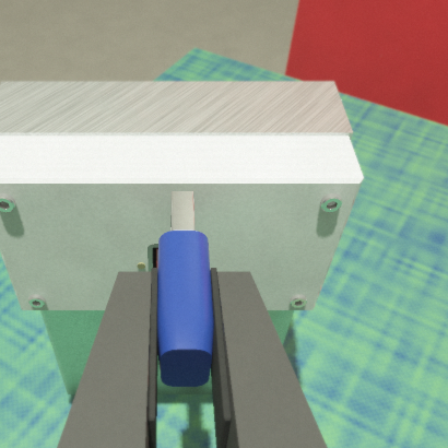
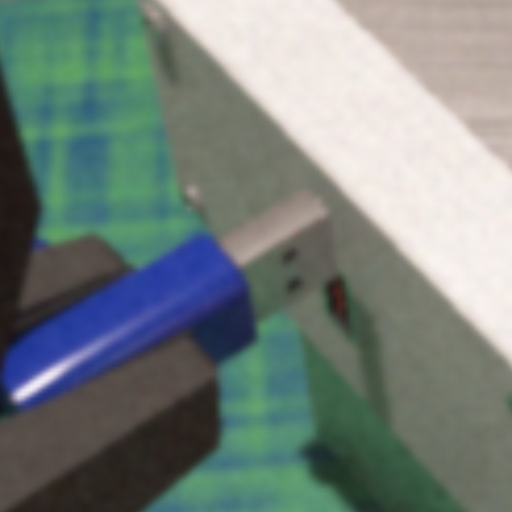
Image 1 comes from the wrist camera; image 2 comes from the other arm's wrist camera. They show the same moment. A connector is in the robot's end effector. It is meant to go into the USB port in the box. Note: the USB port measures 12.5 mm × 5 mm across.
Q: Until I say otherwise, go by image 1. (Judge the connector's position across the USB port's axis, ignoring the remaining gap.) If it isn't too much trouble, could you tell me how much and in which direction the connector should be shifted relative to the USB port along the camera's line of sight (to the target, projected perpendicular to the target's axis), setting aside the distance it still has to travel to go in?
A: 20 mm away from the camera

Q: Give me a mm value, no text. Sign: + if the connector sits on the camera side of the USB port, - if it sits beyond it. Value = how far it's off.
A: 20

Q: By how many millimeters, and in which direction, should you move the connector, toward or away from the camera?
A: 20 mm away from the camera

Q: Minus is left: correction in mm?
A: -4 mm
